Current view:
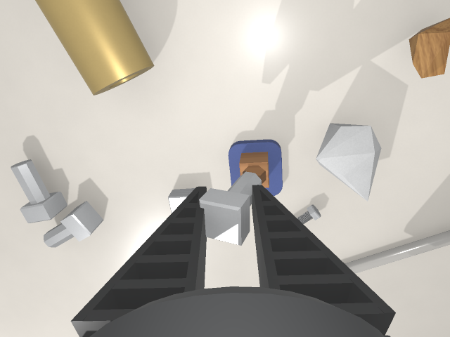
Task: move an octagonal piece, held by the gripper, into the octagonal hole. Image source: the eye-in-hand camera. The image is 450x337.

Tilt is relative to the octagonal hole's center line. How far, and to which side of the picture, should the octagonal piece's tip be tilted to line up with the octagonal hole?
15.9° to the left
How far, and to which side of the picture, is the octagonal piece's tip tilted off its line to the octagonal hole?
15.9° to the right
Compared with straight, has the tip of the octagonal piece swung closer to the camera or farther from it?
closer
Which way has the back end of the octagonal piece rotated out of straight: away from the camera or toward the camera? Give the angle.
Away from the camera, 2.0°
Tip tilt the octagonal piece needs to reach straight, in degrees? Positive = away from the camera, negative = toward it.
+2.0°
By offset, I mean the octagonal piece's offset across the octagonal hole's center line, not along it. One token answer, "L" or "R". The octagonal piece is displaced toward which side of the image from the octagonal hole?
L
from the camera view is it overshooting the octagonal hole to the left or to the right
to the left
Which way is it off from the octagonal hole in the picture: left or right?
Left
